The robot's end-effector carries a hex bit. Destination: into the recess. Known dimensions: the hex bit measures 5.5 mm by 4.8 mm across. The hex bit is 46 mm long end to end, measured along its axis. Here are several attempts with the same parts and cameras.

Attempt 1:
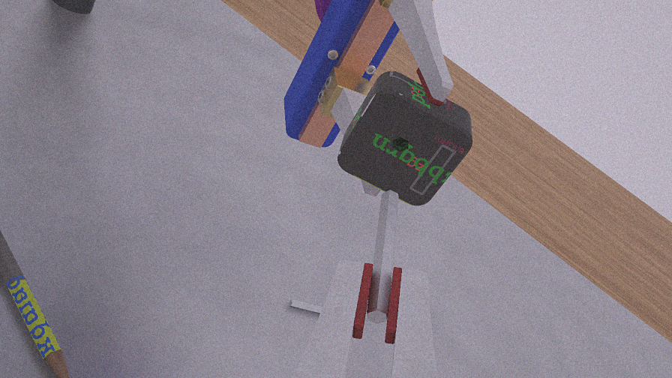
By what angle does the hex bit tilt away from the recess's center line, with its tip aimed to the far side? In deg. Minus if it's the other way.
-2

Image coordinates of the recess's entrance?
(400, 144)

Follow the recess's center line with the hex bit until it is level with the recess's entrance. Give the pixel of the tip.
(397, 148)

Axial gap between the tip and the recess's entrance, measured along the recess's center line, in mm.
28.0 mm

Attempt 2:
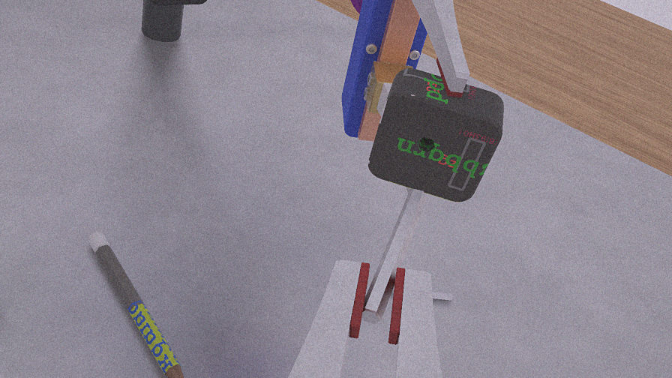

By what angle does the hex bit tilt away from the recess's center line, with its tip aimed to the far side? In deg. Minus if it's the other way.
1

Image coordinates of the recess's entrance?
(426, 144)

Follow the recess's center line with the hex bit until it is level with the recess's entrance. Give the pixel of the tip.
(427, 150)

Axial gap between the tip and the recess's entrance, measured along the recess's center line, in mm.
22.1 mm

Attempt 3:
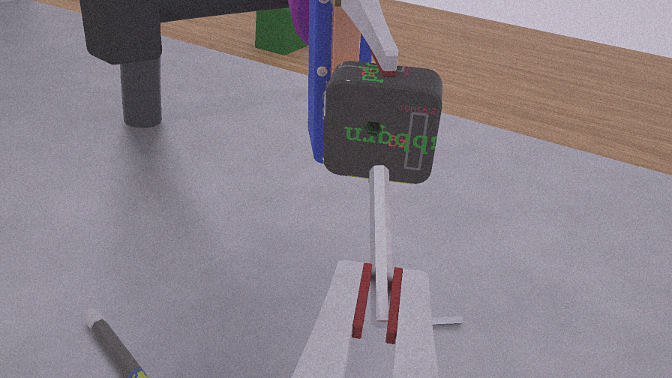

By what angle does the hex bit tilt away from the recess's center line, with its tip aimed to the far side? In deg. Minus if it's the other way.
-19

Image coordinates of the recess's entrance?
(372, 128)

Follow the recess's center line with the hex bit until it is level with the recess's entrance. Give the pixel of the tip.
(387, 126)

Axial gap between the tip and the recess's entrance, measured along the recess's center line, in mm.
25.5 mm

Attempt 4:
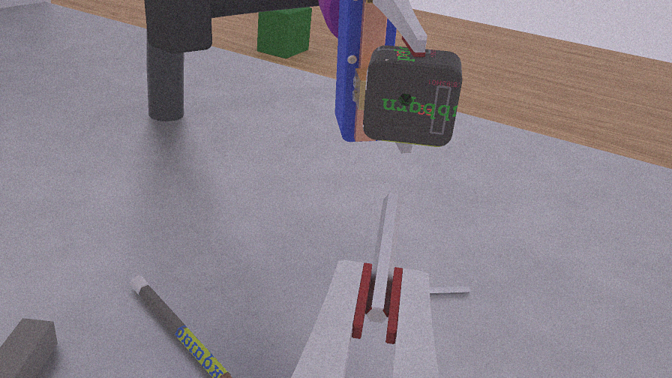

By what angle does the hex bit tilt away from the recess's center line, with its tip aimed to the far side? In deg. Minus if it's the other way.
0

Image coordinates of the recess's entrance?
(405, 99)

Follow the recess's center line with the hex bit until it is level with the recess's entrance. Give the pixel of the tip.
(405, 99)

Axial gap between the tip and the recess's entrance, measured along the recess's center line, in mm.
68.3 mm

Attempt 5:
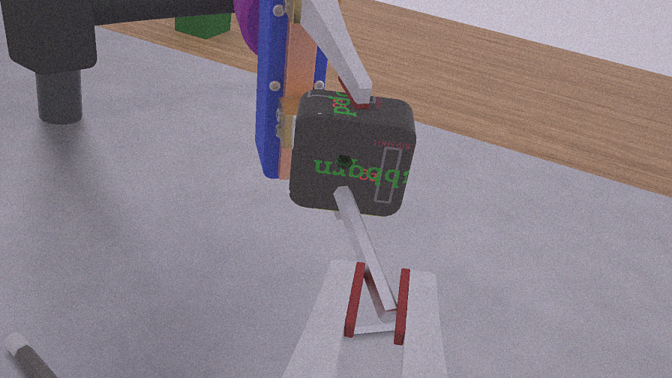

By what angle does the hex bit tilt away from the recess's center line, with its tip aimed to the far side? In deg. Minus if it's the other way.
-3

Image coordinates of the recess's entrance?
(343, 162)

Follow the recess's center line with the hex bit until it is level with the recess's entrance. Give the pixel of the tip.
(343, 168)

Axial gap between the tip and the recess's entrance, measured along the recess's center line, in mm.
12.3 mm

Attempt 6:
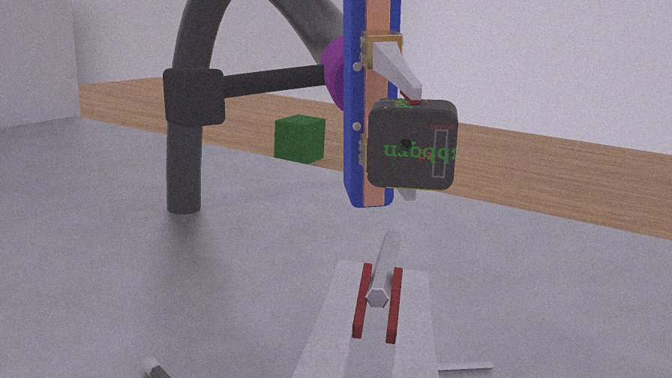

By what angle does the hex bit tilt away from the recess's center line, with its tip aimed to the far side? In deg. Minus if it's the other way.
11

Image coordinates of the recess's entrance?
(405, 145)

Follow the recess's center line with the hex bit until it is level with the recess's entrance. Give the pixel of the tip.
(405, 157)

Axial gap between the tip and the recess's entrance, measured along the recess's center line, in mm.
69.9 mm

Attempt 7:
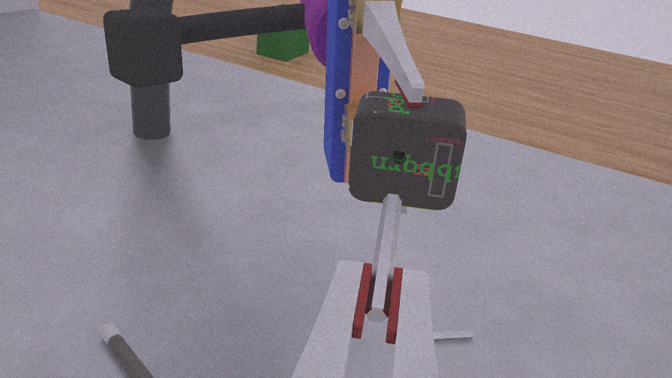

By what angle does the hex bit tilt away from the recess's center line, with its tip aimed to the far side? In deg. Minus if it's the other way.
0

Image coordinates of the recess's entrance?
(398, 157)

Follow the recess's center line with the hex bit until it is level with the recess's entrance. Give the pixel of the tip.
(398, 157)

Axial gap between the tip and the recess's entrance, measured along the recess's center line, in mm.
24.0 mm

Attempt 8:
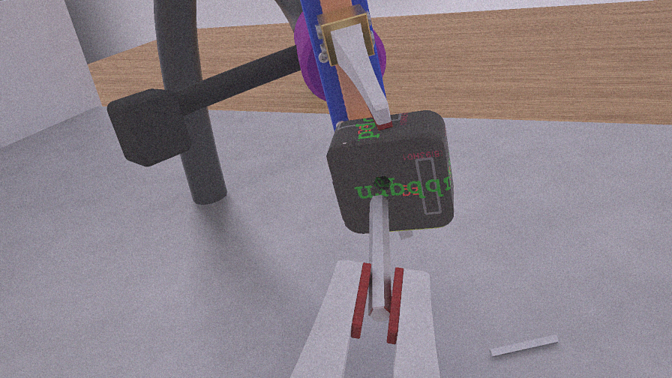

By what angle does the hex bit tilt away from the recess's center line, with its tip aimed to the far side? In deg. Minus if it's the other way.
2

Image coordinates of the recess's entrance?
(382, 183)

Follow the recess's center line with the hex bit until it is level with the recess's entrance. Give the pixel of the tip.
(382, 179)

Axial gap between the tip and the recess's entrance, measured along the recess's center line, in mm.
11.7 mm
